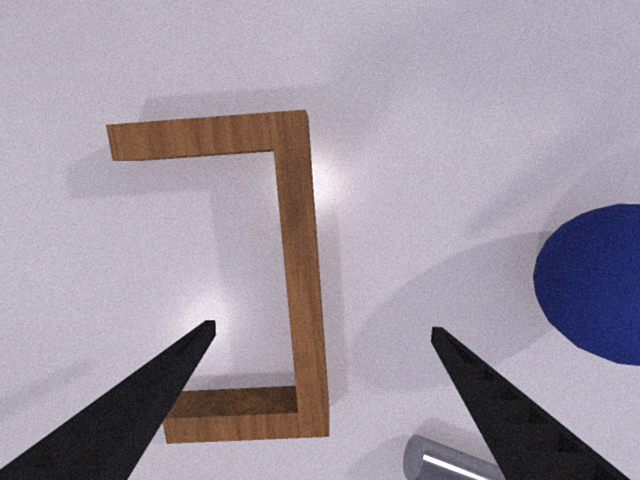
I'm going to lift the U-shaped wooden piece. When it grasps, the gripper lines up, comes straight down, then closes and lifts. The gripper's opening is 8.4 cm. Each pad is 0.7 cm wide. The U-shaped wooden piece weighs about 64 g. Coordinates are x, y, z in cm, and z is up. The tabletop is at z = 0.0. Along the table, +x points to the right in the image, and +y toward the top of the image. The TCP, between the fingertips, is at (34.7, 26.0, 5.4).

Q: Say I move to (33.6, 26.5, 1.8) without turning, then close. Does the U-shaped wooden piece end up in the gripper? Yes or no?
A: Yes

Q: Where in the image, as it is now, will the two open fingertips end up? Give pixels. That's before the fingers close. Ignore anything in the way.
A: (214, 284) and (386, 289)
